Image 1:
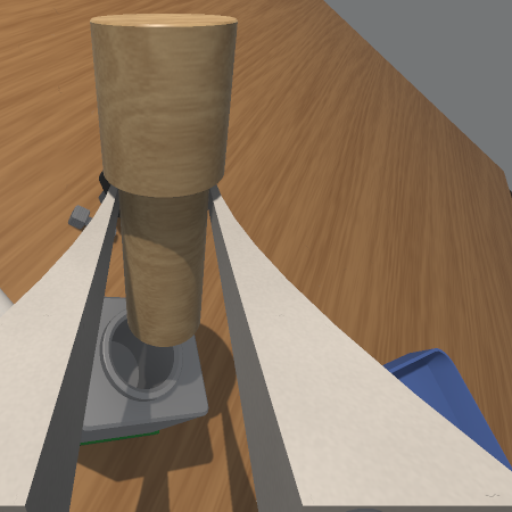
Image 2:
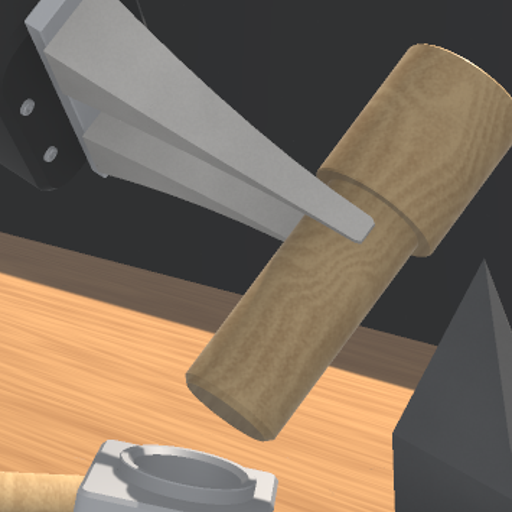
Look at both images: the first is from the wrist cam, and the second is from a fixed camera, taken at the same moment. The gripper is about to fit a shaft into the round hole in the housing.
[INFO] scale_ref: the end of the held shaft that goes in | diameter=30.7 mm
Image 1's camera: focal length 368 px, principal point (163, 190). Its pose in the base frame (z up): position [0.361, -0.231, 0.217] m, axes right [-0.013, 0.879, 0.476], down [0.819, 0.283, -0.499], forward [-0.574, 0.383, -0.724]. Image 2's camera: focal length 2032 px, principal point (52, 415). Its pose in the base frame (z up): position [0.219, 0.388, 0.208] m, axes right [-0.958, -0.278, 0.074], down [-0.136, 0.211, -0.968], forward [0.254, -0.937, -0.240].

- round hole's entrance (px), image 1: (145, 349)
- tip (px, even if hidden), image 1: (163, 319)
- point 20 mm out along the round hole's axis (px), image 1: (166, 334)
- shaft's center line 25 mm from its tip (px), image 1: (163, 273)
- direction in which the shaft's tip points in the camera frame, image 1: [0.00, 0.88, 0.48]
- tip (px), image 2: (225, 412)
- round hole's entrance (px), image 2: (188, 466)
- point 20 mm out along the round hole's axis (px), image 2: (202, 398)
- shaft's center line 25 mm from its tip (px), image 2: (278, 341)
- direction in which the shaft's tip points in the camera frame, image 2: [-0.60, 0.79, -0.10]
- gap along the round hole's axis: 18 mm
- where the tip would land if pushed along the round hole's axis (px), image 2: (213, 472)
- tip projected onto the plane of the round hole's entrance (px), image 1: (145, 332)

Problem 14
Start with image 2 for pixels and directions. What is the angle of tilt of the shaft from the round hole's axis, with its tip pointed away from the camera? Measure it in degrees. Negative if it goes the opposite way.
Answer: -23

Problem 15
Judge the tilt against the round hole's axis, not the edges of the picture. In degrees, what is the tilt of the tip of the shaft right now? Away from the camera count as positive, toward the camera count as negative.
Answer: -23°

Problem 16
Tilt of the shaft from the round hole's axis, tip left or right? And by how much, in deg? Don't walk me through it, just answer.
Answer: 25° left

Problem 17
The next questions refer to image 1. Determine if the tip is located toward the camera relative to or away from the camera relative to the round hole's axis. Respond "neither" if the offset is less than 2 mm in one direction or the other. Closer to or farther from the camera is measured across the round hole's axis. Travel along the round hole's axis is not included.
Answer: away

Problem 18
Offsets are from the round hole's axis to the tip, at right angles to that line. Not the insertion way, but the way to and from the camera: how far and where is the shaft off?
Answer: 5 mm too far from the camera
